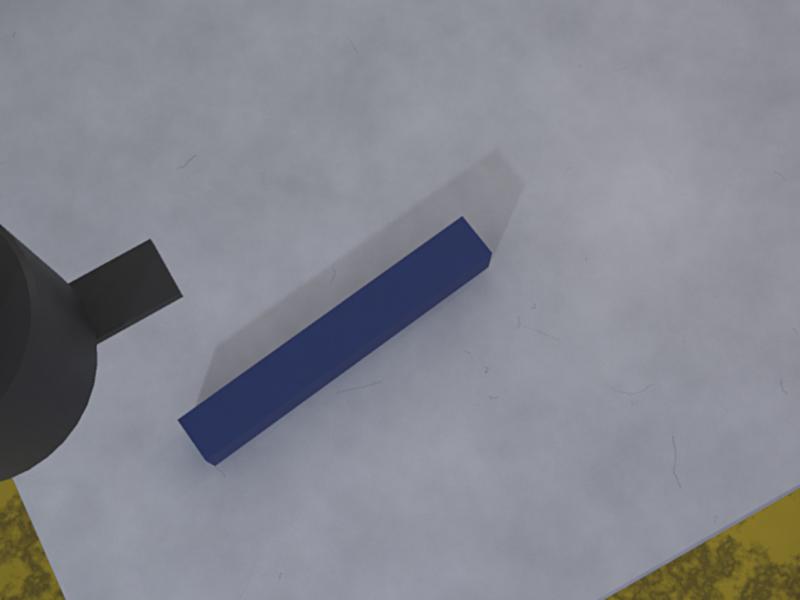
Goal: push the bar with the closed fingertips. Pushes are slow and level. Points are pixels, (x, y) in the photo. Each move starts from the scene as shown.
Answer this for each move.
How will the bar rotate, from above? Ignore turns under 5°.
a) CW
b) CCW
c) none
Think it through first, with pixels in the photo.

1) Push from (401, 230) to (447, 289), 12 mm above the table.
Center of mass: (339, 340)
Looking along the push, its line passes 69 mm left of the center of mass.
Pushing on the left turns it clockwise.
Answer: a

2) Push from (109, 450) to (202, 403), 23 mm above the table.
Center of mass: (339, 340)
Looking along the push, its line passes 1 mm left of the center of mass.
That leaves almost no lever to turn it.
Answer: c

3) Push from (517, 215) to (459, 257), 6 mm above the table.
Center of mass: (339, 340)
The line of the push goes through the center of mass.
That leaves almost no lever to turn it.
Answer: c

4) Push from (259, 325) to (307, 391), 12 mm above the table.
Center of mass: (339, 340)
Looking along the push, its line passes 32 mm right of the center of mass.
Pushing on the right turns it counterclockwise.
Answer: b

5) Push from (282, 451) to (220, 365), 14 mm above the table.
Center of mass: (339, 340)
Looking along the push, its line passes 63 mm left of the center of mass.
Pushing on the left turns it clockwise.
Answer: a

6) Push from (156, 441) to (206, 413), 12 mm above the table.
Center of mass: (339, 340)
Looking along the push, its line passes 1 mm left of the center of mass.
That leaves almost no lever to turn it.
Answer: c
